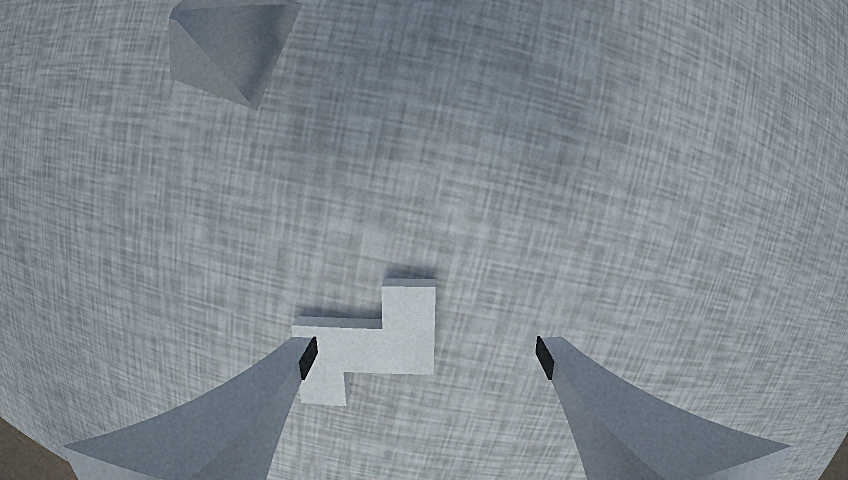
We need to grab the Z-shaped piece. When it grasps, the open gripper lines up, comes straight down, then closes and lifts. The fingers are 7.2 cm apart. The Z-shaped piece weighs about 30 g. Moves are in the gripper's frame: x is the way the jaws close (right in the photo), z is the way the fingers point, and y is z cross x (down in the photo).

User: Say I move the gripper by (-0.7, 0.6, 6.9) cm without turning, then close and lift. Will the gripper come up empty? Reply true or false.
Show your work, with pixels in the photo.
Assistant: Open fingertips: (338, 289) and (486, 290)
Their height above the table: 0.4 cm
Way in: clear.
The fingers overlap it by 0.7 cm from their tips.
Width at the pads: 2.4 cm
Once gripped, the pads press on it head-on.
Weight: about 30 g
Center of mass: (363, 345), 3.8 cm horizontally from the middle of where it's gripped
The pads can hold that.
Answer: false

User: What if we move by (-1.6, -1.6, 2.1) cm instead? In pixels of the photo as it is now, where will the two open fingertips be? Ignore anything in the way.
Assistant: (286, 278) and (482, 279)

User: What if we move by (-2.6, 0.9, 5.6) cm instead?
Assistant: (294, 304) and (448, 306)

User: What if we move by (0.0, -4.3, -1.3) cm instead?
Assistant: (293, 223) and (559, 223)

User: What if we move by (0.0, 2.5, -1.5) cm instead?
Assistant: (315, 432) and (537, 432)

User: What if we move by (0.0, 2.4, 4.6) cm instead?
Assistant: (346, 344) and (506, 344)

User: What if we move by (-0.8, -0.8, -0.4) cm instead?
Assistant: (286, 325) and (515, 327)

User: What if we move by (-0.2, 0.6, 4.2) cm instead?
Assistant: (337, 312) and (506, 312)
